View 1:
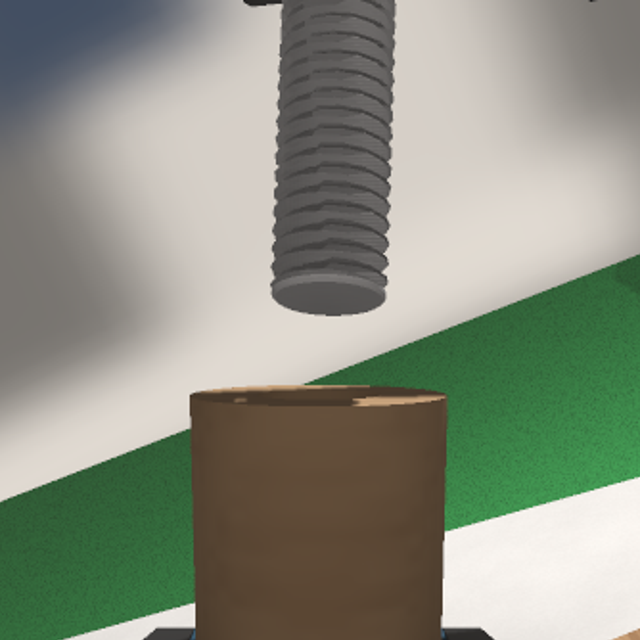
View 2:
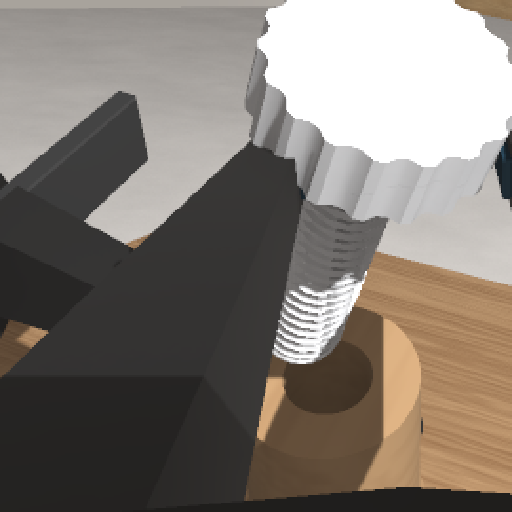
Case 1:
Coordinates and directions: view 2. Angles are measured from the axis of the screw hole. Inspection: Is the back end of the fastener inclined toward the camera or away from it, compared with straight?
The back end is inclined 11.3° toward the camera.
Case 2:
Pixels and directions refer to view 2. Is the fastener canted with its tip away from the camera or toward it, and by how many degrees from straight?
Tip away from the camera, 11.3°
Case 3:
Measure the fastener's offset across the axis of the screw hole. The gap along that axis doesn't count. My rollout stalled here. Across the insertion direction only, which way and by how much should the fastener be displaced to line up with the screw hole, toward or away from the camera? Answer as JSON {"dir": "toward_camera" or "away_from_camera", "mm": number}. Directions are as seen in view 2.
{"dir": "toward_camera", "mm": 1}
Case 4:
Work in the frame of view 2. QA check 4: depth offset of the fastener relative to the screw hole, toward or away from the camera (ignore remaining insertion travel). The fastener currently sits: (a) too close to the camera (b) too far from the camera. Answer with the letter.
b
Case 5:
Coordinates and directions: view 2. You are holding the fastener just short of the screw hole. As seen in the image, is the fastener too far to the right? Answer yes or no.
No
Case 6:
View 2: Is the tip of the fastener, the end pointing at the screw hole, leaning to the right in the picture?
No
